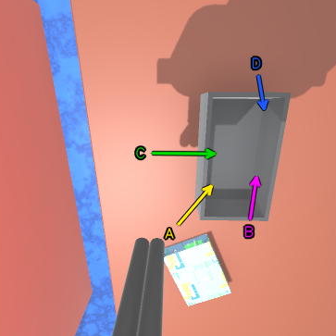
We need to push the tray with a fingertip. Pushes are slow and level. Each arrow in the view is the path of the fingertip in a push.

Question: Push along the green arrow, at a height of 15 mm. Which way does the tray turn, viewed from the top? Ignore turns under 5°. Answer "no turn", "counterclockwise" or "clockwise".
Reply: no turn
